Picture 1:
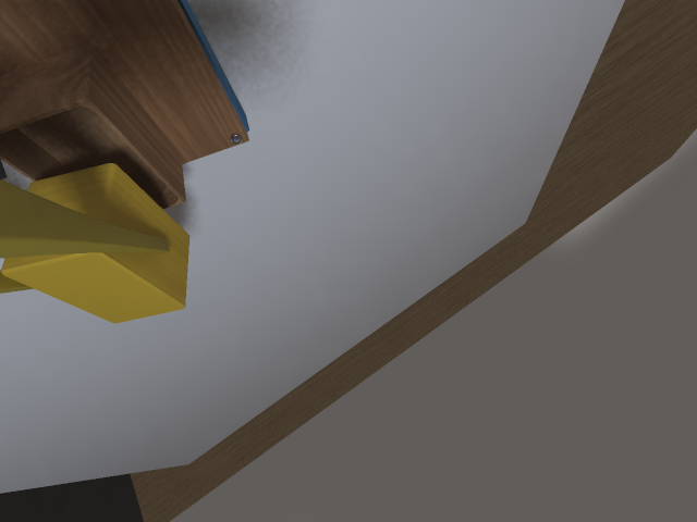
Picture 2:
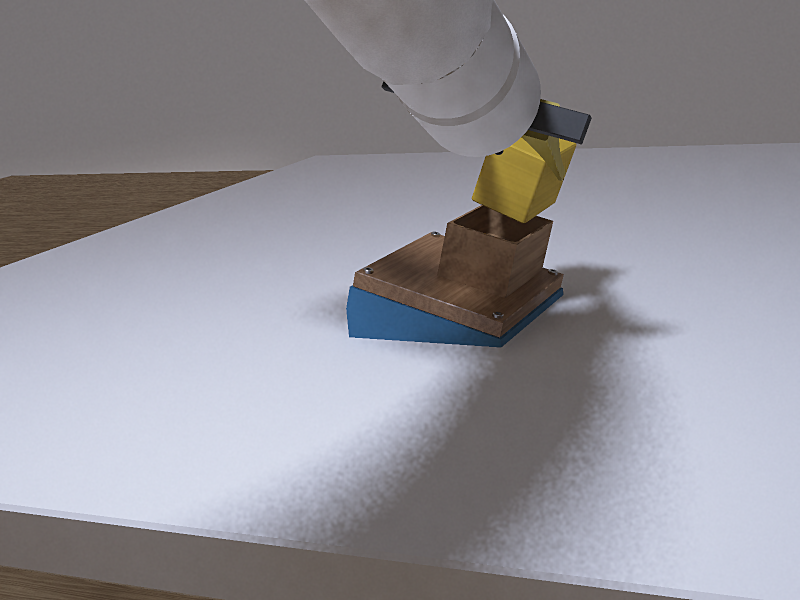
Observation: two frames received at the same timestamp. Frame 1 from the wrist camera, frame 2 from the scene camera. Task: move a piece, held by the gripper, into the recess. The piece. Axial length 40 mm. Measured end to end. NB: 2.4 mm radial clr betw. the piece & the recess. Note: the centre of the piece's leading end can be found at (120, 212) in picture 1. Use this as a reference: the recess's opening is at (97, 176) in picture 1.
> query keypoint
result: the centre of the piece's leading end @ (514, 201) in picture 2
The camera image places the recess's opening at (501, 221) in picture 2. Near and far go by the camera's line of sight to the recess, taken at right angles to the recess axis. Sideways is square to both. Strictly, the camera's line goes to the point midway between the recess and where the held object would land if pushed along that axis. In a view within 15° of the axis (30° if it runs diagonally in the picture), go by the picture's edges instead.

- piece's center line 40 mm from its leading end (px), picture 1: (106, 293)
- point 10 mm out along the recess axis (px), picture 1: (96, 194)
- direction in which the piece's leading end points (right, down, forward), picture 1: [-0.15, -0.86, 0.48]
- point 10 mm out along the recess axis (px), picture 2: (505, 205)
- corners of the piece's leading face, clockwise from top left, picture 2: (471, 200), (505, 181), (553, 203), (523, 224)
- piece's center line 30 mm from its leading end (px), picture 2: (530, 155)
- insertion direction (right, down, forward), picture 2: [-0.17, 0.91, 0.38]
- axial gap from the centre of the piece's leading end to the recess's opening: 9 mm
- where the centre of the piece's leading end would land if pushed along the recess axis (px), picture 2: (510, 216)
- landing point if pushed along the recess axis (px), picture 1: (120, 196)

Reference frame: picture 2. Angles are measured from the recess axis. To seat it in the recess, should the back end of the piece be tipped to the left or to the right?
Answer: left

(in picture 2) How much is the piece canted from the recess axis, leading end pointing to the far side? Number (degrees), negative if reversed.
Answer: 4.1

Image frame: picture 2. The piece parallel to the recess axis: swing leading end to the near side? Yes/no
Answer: yes

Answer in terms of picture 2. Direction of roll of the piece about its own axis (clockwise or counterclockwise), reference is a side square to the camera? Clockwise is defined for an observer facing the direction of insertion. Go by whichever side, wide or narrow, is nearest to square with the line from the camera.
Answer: clockwise

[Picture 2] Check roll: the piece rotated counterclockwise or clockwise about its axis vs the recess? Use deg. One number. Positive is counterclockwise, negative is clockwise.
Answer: 0.0

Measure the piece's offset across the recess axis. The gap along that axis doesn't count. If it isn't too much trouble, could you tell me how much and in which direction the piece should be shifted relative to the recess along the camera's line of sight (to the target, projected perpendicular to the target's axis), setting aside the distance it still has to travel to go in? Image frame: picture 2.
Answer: 14 mm toward the camera

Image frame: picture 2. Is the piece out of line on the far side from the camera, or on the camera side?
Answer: On the far side from the camera, 14 mm.
